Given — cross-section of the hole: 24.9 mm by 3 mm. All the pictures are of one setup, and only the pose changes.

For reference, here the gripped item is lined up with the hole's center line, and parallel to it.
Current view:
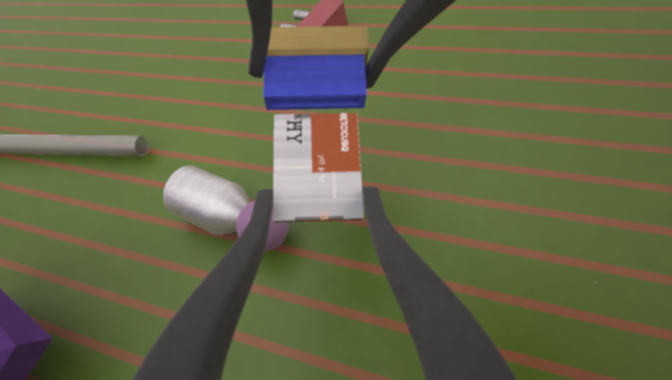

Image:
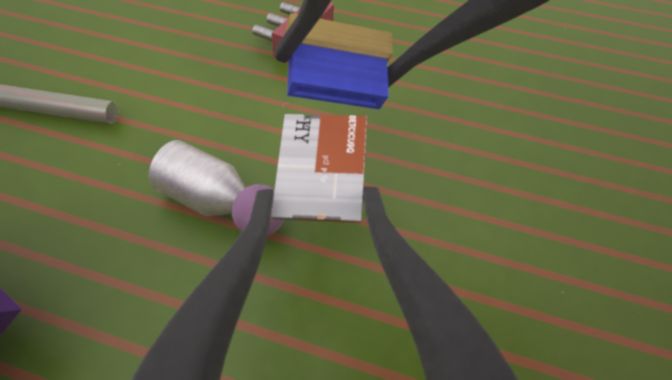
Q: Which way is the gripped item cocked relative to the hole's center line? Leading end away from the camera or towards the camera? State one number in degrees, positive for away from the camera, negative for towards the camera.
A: +1
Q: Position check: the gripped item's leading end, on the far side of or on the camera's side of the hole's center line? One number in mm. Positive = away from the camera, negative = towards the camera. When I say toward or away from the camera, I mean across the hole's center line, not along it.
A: -1
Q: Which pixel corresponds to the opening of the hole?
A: (338, 96)
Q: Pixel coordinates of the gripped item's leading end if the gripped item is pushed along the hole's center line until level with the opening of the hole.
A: (326, 94)
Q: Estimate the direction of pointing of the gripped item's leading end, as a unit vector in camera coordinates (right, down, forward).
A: [0.07, -0.92, 0.38]

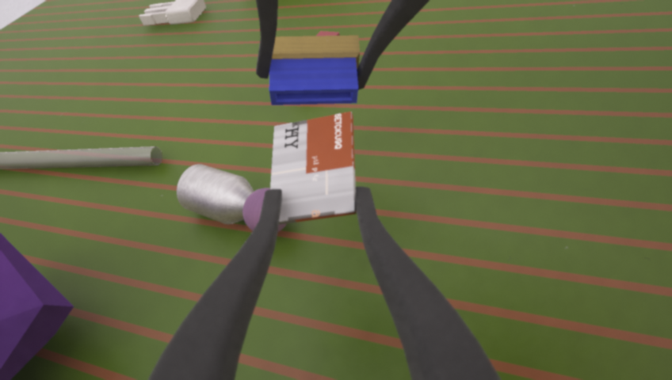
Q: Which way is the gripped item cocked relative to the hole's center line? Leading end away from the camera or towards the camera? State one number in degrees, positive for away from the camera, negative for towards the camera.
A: 0
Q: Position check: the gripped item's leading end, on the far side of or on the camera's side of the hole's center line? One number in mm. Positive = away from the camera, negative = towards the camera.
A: -12
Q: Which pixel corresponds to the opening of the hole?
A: (314, 97)
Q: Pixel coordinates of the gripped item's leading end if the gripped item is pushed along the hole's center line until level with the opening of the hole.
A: (311, 72)
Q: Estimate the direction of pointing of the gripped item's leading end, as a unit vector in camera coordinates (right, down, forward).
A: [-0.01, -0.88, 0.47]

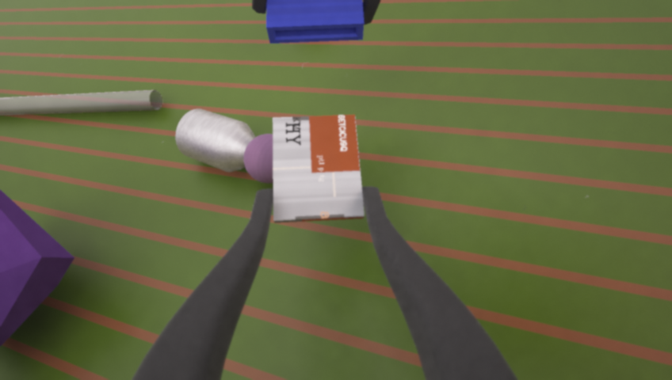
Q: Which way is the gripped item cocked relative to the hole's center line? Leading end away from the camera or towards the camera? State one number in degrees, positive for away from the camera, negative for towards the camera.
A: +3
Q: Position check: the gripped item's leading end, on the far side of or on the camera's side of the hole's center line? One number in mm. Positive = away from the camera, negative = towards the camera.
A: +3
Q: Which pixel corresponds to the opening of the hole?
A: (315, 33)
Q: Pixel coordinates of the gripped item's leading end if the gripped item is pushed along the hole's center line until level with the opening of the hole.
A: (312, 39)
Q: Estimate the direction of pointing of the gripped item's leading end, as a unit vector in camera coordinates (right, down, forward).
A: [-0.06, -0.91, 0.41]

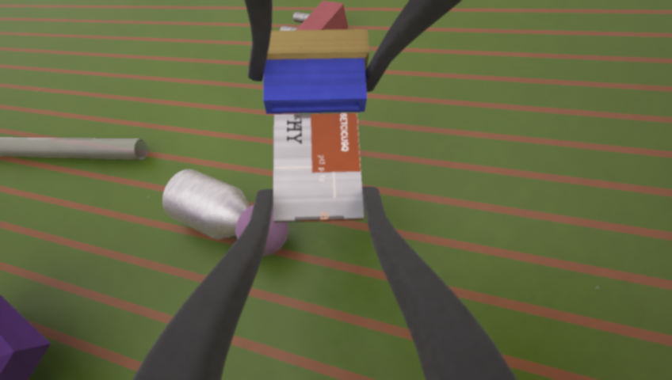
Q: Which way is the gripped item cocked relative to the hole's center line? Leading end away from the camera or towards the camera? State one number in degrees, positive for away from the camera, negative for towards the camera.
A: 0
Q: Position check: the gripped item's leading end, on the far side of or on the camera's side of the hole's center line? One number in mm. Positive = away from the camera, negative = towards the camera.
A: 0
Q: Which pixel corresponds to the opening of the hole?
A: (315, 106)
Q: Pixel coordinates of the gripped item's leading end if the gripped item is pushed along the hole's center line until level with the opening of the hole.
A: (315, 106)
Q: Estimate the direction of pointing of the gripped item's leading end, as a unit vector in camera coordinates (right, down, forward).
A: [-0.04, -0.93, 0.35]

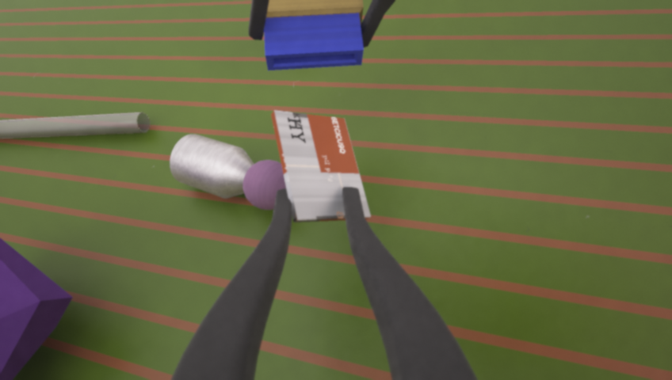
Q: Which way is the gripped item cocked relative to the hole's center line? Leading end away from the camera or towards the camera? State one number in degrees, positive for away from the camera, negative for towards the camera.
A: -1
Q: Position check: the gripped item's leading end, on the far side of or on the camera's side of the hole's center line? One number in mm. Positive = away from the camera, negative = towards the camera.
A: -1
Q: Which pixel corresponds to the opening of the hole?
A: (314, 60)
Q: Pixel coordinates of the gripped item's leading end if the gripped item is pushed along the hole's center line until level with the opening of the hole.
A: (304, 58)
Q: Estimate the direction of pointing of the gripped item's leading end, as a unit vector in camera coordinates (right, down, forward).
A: [-0.23, -0.92, 0.32]

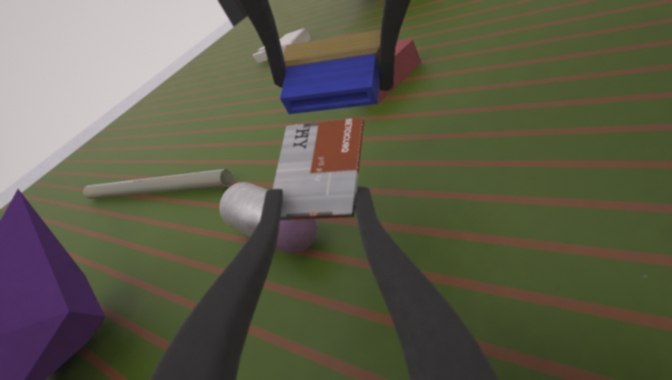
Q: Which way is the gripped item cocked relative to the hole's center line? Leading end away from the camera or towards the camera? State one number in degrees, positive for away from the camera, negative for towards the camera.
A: 0
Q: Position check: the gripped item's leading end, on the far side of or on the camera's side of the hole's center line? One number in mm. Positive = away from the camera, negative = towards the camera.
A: 0
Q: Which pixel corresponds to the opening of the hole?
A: (328, 101)
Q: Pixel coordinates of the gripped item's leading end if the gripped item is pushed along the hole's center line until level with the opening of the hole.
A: (328, 101)
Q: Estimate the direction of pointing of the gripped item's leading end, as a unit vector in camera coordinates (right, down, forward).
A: [0.11, -0.85, 0.52]

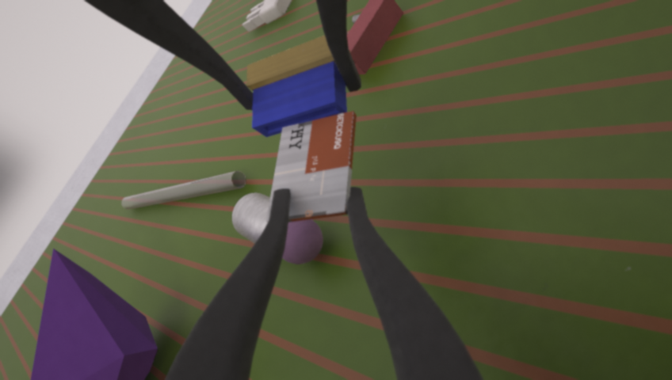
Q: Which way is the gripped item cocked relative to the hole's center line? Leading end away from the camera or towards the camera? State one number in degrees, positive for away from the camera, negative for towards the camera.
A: +7
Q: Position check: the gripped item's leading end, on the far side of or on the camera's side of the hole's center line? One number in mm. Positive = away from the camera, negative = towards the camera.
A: -4
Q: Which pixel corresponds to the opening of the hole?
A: (298, 120)
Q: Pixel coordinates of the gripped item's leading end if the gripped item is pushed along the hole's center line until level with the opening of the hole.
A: (318, 113)
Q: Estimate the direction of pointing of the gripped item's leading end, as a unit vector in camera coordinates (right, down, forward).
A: [0.09, -0.88, 0.47]
